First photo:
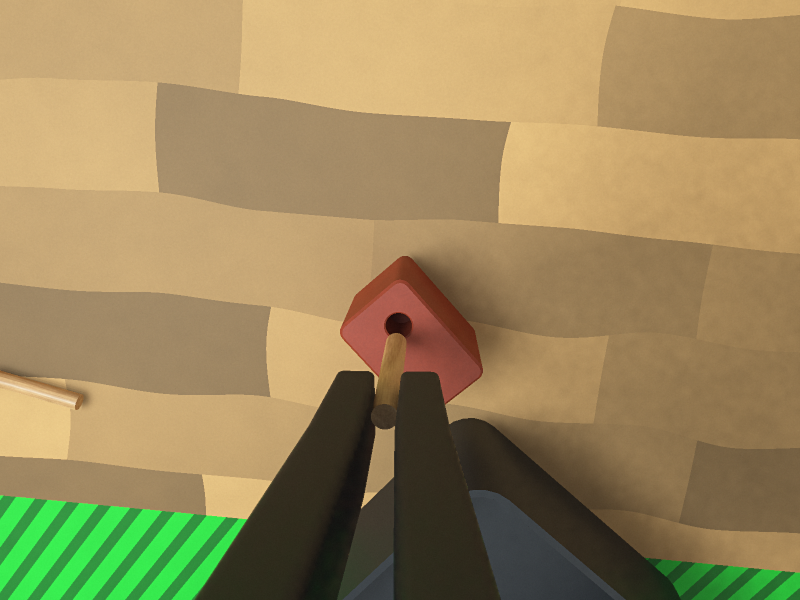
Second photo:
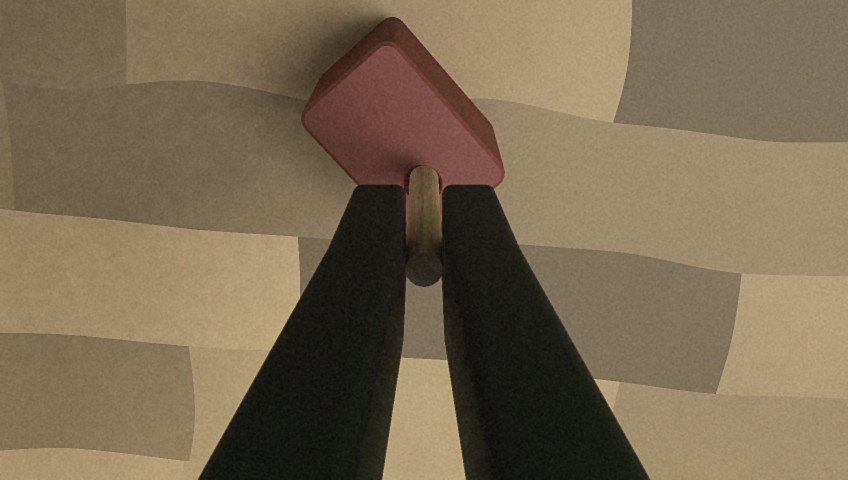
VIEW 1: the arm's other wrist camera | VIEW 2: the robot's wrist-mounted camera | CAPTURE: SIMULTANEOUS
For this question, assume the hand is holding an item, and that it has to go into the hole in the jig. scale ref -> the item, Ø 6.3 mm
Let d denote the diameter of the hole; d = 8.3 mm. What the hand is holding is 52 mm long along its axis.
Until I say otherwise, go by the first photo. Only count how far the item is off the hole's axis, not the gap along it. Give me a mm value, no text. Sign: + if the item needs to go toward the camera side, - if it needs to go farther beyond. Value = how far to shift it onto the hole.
3.3
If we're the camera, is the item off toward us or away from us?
away from us
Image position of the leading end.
(396, 343)
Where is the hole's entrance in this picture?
(398, 326)
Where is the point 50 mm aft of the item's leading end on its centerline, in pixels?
(385, 413)
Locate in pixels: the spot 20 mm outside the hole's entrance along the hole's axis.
(395, 347)
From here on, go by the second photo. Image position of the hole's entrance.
(422, 184)
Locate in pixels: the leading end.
(424, 179)
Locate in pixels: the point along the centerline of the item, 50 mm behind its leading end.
(424, 265)
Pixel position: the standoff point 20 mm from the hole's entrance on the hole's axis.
(421, 213)
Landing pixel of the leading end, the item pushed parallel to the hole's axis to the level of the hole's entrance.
(424, 170)
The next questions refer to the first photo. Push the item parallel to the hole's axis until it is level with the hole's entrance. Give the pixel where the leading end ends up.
(397, 336)
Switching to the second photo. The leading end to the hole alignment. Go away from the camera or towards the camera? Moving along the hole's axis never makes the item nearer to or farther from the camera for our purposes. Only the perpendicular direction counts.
Away
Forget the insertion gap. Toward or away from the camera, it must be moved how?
Away from the camera
